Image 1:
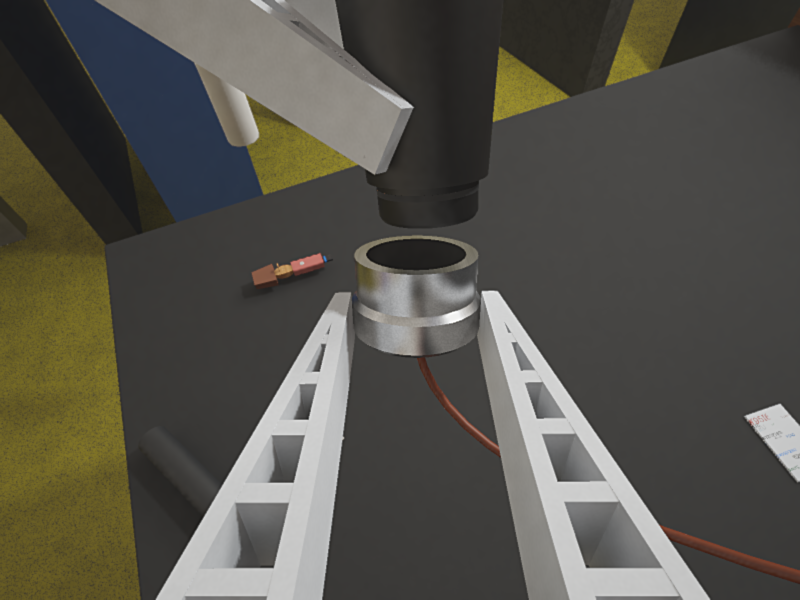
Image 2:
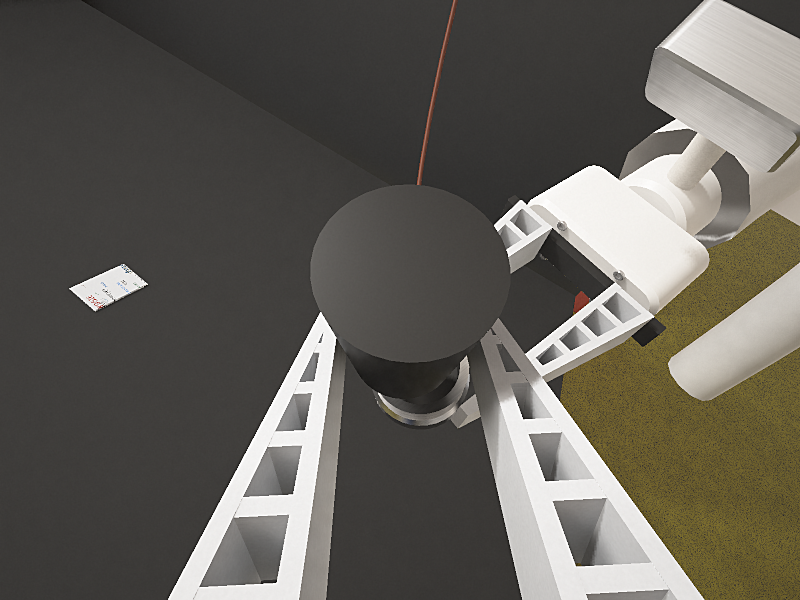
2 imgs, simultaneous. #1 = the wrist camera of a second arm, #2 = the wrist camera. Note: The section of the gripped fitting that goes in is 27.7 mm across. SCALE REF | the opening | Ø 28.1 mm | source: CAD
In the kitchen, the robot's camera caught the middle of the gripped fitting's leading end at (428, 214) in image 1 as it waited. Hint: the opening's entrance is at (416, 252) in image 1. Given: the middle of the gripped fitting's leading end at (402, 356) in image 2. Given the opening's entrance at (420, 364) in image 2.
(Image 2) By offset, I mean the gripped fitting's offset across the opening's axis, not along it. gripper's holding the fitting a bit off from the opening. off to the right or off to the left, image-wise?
to the left
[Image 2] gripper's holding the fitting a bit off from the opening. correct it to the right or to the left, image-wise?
to the right
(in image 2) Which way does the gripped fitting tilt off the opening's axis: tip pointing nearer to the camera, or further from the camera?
Further
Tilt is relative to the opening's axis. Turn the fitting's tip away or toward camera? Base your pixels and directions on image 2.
toward
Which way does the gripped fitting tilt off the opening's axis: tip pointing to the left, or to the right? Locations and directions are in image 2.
Left
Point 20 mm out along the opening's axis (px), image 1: (416, 180)
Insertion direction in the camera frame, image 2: [0.04, 0.43, 0.90]
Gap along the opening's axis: 9.6 mm
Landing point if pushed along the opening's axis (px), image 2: (403, 364)
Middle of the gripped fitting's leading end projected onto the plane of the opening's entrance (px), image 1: (428, 247)
